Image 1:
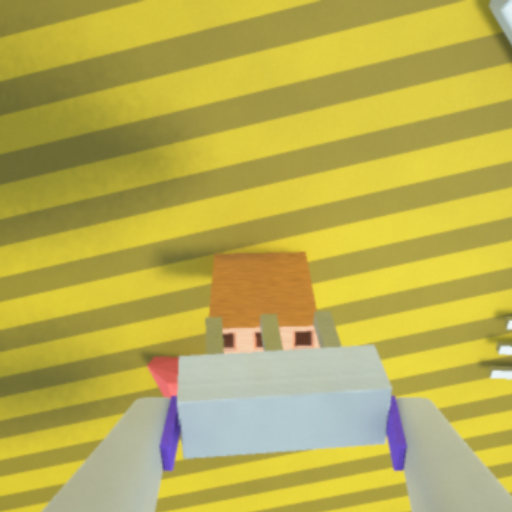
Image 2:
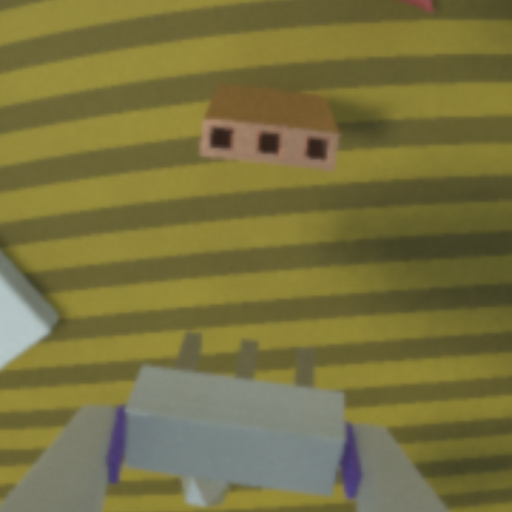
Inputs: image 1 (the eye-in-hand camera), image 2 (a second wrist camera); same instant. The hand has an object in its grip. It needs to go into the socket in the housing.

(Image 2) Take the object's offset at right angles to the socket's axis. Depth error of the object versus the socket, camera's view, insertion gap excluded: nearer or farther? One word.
farther
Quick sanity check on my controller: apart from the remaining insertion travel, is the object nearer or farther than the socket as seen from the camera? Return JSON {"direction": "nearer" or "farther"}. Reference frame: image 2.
{"direction": "farther"}
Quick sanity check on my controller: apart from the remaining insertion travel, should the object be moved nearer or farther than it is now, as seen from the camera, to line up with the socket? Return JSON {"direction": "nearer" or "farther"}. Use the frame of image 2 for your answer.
{"direction": "nearer"}
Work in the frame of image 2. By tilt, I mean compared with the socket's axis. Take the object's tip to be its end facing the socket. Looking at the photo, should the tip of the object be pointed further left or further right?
It should be pointed further left.
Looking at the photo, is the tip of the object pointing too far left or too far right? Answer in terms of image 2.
It's pointing too far right.
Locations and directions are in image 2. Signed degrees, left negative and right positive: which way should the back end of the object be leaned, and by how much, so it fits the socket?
+3°
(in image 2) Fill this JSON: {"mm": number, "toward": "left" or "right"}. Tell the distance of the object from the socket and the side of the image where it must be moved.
{"mm": 2, "toward": "right"}
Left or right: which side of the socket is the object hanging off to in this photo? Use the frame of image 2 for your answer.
left
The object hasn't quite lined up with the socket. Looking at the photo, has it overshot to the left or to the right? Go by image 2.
It has overshot to the left.
